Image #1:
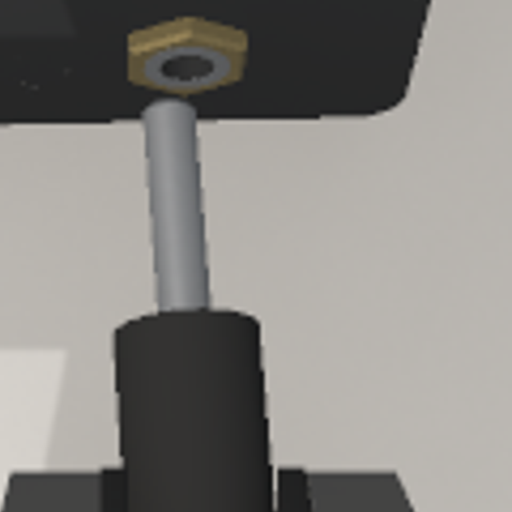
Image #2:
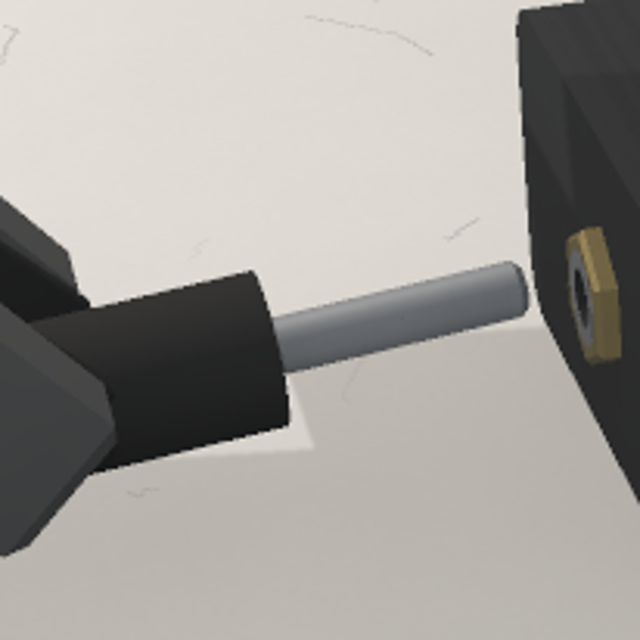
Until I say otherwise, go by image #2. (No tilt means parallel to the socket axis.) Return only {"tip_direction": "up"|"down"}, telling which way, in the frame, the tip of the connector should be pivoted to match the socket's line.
{"tip_direction": "down"}
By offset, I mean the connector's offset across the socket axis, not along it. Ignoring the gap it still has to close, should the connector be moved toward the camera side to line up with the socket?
Yes
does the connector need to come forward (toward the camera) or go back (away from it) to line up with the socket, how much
forward, 1 mm
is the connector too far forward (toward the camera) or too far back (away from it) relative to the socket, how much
too far back, 1 mm
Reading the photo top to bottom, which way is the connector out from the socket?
Toward the top
